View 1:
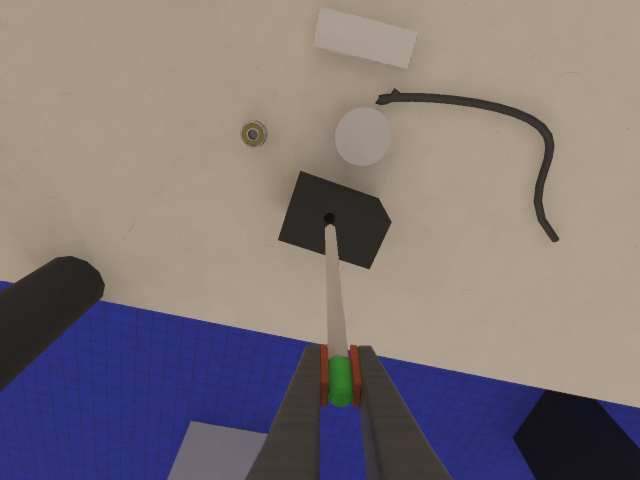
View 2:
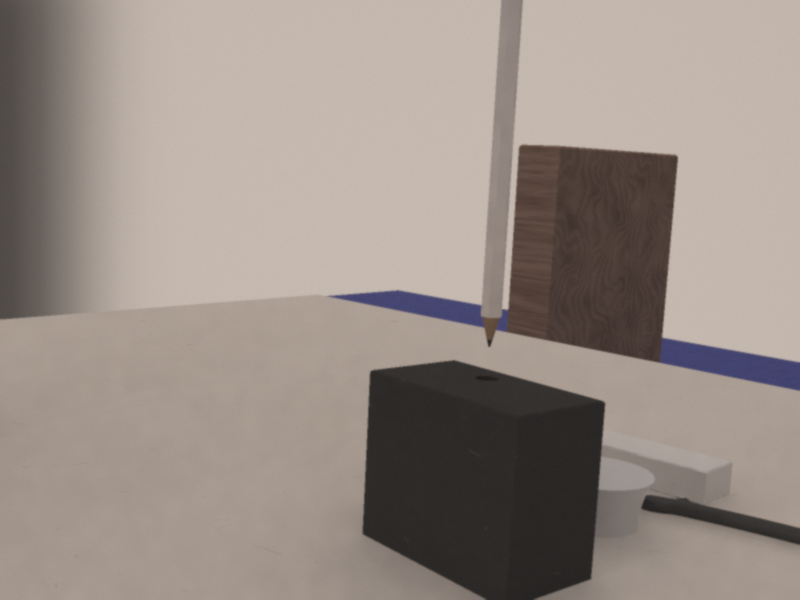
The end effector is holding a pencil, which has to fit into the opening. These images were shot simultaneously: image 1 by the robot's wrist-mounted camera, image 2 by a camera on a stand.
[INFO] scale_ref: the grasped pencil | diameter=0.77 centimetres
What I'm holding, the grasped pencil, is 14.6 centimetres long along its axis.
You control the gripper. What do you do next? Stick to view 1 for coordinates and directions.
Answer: It's lined up and straight, so slide it straight in.
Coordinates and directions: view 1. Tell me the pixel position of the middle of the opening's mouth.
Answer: x=329, y=218
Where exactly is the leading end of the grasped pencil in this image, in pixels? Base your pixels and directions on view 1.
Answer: x=330, y=223
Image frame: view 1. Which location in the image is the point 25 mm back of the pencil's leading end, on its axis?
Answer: x=330, y=237
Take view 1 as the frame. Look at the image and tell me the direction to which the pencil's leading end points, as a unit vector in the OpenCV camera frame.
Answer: [0.01, -0.40, 0.92]
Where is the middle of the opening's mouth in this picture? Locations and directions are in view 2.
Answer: x=487, y=378
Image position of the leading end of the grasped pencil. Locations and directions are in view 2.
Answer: x=489, y=346
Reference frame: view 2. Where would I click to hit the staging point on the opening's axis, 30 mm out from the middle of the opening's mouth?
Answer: x=492, y=296
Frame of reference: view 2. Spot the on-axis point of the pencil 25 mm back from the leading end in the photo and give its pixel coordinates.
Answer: x=493, y=277
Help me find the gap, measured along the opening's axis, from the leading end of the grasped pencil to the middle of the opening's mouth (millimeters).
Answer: 11.6 mm
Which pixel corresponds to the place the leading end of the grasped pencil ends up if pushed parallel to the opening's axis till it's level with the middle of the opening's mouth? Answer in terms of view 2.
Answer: x=487, y=378
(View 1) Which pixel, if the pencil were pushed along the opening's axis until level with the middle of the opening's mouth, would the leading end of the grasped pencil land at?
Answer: x=329, y=218
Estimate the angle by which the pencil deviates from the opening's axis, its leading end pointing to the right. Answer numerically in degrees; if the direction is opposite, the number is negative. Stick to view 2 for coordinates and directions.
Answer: 0
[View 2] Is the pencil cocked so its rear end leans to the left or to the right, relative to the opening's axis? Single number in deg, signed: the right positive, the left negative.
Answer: 0
